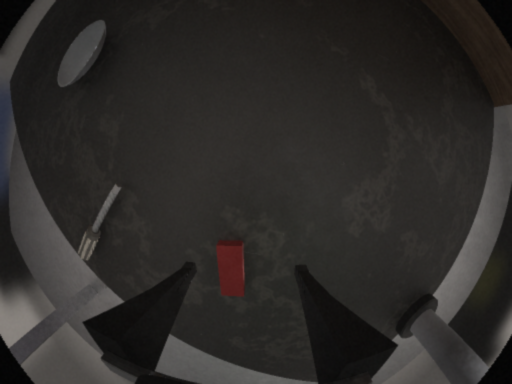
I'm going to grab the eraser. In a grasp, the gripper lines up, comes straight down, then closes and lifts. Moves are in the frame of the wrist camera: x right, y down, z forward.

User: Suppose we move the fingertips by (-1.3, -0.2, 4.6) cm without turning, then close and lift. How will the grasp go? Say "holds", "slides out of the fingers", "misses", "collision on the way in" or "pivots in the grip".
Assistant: holds

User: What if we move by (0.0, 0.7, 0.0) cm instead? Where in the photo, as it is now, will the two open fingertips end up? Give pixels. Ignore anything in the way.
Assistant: (197, 275) and (293, 278)

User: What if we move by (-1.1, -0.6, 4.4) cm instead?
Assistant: (199, 242) and (272, 244)

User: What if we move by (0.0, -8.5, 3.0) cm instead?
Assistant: (206, 152) and (288, 151)

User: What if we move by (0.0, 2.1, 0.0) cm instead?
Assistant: (199, 292) and (292, 295)

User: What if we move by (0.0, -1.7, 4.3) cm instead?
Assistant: (210, 231) and (285, 232)

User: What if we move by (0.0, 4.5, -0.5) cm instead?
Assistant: (201, 321) and (291, 324)
